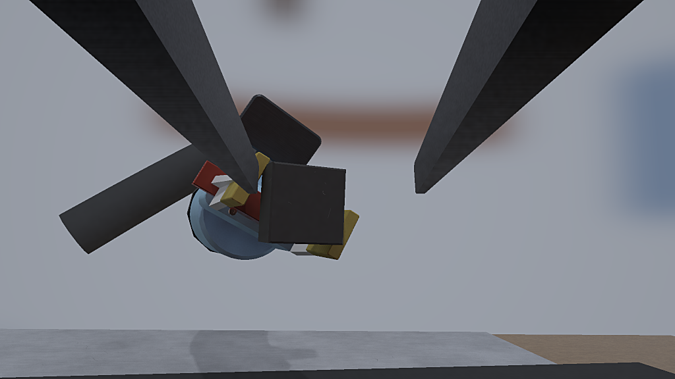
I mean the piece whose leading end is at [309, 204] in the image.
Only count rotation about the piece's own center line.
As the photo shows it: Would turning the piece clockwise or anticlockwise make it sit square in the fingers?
clockwise

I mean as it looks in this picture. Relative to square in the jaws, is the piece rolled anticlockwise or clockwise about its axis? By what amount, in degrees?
anticlockwise, 27 deg

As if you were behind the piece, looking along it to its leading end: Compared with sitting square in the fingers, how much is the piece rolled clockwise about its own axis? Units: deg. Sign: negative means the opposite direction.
27
